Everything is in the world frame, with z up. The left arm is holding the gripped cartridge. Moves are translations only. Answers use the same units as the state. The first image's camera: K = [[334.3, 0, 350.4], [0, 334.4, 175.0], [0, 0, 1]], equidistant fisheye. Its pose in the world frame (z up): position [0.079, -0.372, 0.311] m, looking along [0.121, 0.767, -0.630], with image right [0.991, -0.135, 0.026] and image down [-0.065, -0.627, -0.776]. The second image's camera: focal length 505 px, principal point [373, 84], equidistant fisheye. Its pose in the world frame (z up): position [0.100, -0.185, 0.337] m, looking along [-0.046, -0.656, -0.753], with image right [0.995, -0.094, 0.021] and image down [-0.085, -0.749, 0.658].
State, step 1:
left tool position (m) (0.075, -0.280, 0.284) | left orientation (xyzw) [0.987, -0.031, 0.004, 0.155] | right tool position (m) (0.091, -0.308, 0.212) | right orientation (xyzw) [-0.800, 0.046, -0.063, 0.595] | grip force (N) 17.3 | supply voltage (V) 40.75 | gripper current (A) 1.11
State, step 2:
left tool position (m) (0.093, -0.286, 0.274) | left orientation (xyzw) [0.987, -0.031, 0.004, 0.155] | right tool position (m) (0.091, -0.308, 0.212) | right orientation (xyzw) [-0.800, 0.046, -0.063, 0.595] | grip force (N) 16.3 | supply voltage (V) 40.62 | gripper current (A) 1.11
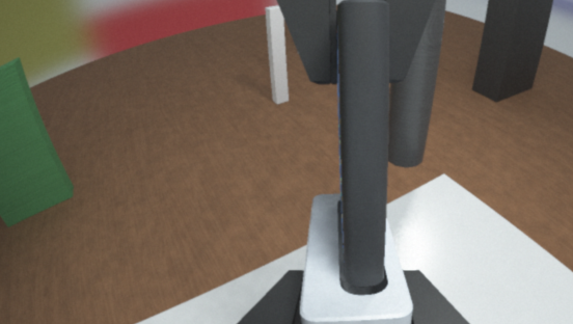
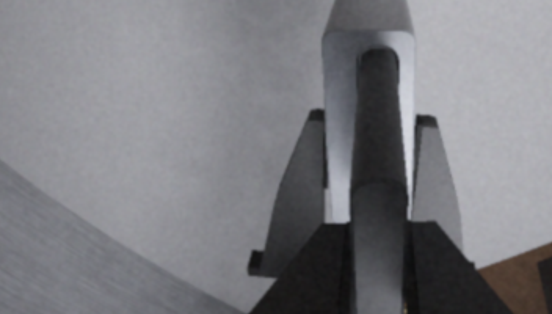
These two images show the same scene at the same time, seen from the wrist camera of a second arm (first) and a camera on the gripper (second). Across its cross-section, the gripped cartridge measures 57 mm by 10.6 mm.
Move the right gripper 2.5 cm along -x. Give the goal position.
(0.066, -0.308, 0.212)
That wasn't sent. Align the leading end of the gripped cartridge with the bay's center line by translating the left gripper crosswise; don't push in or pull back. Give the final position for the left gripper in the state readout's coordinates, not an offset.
(0.093, -0.287, 0.274)
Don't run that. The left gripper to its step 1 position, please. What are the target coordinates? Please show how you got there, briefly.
Now at (0.093, -0.286, 0.274)
Move by (-0.018, 0.006, 0.010)
x: 0.093 - 0.018 = 0.075
y: -0.286 + 0.006 = -0.280
z: 0.274 + 0.010 = 0.284
Final answer: (0.075, -0.280, 0.284)
